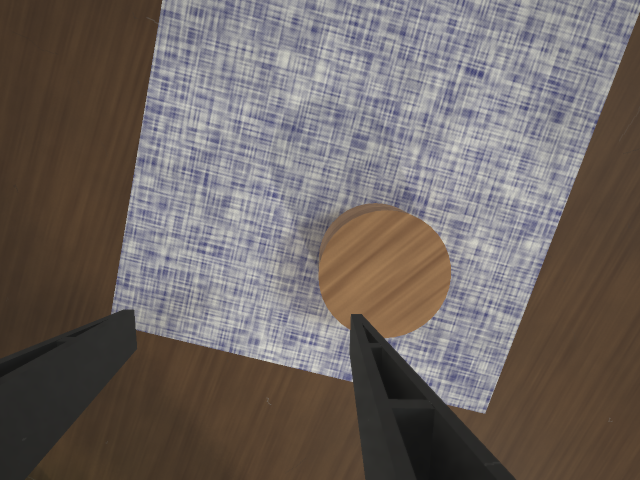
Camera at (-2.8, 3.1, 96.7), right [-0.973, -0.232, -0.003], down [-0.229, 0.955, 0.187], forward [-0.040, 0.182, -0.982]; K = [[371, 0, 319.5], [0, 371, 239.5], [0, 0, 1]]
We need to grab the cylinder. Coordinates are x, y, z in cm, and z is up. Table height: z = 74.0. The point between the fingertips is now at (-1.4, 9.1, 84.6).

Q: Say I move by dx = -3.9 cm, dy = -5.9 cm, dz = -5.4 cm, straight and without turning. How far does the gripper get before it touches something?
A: All the way
